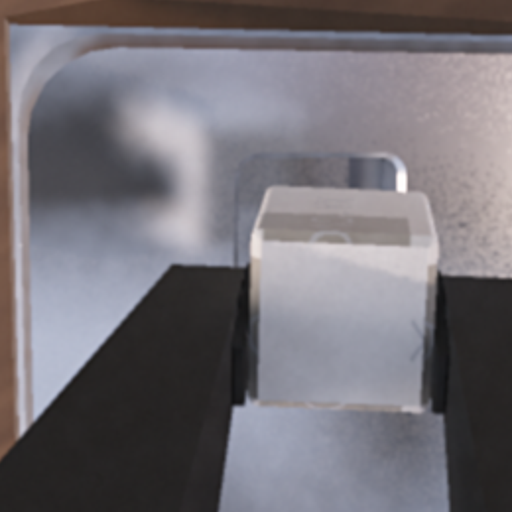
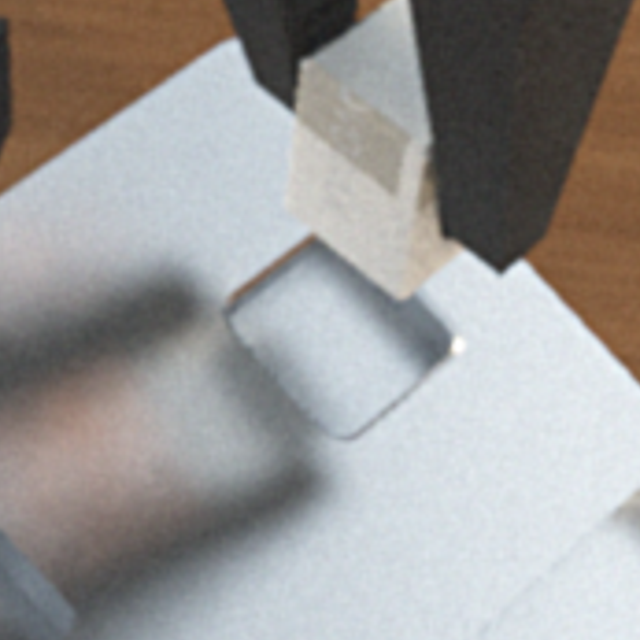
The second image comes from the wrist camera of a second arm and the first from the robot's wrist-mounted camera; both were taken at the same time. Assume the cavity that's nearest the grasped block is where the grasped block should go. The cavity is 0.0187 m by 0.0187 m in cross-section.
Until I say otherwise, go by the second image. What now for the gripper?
Tilt the grasped block's back end 11° right and 12° toward the bottom of the picture, pivoting on its leading end. Move the grasped block 3.2 mm toward the bottom of the picture. Then slide it straight in.
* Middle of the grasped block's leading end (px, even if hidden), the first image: x=344, y=265
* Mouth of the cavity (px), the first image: x=319, y=239
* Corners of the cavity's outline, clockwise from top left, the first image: x=241, y=159, x=401, y=158, x=392, y=314, x=238, y=320
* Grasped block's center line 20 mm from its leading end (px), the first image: x=342, y=317
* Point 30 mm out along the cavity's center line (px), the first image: x=398, y=311
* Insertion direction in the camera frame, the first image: [-0.30, -0.29, 0.91]
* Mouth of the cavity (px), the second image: x=344, y=325
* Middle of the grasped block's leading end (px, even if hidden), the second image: x=395, y=216
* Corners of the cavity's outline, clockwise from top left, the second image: x=221, y=309, x=346, y=213, x=464, y=341, x=342, y=442
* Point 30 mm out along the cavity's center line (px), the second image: x=431, y=199
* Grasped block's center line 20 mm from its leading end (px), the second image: x=418, y=82
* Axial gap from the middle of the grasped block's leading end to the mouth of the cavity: 19.6 mm
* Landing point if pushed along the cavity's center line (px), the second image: x=341, y=296
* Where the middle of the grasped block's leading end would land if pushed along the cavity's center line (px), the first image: x=298, y=222
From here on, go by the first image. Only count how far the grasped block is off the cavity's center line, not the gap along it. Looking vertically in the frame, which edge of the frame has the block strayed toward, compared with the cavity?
The top edge
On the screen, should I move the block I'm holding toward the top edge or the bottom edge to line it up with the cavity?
bottom
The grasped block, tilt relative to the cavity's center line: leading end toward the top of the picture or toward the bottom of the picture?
Down
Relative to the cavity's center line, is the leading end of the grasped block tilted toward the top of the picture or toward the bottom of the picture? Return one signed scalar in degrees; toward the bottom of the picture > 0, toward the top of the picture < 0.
2
